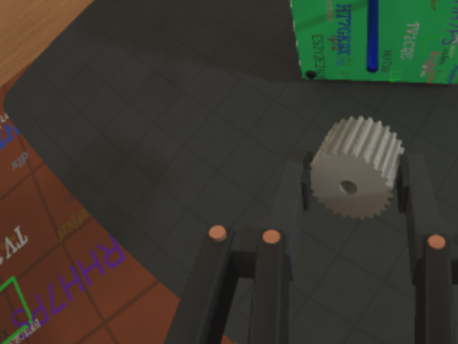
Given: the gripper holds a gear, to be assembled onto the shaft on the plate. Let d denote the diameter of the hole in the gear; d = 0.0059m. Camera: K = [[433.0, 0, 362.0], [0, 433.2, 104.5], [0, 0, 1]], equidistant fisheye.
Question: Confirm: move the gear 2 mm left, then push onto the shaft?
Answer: Not yet. That move goes the wrong way. Swing the gear's tail end 14° right and 29° away from the camera, pivoting on its leading end. Shift the gear 2 mm right. Then slide it straight on.

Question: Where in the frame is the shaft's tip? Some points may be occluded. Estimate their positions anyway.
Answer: (372, 70)

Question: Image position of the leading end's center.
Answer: (364, 150)

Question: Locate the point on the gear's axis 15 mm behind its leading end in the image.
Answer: (353, 176)

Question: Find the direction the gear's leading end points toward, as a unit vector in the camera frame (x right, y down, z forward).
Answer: [0.26, -0.50, 0.83]

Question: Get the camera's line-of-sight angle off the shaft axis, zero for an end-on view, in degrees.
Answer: 56°

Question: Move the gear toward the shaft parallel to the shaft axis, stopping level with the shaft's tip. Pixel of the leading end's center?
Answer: (366, 70)
